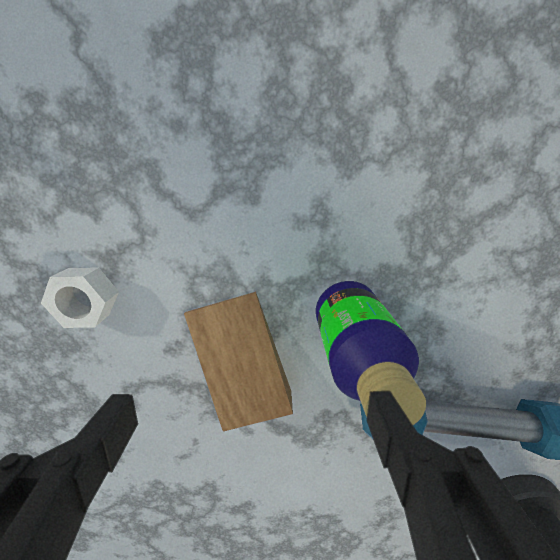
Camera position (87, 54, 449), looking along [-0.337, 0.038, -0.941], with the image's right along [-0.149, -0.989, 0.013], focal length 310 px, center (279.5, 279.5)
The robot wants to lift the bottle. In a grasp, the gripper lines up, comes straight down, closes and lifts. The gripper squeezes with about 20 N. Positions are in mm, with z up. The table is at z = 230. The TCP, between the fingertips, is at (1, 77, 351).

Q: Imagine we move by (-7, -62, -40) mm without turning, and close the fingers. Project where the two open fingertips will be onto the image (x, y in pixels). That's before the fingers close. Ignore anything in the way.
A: (291, 347) and (468, 345)

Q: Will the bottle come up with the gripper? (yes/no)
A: no

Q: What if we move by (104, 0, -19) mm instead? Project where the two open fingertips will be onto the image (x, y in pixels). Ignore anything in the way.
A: (64, 121) and (335, 120)

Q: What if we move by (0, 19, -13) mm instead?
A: (105, 392) and (315, 390)

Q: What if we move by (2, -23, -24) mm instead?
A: (205, 360) and (403, 358)

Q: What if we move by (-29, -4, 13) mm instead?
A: (154, 491) and (391, 487)

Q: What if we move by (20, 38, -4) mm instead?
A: (31, 372) and (265, 369)

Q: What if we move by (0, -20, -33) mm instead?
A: (204, 354) and (390, 352)

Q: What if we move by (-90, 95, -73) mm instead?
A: (89, 450) and (215, 448)

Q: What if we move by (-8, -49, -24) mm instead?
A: (265, 372) and (459, 369)
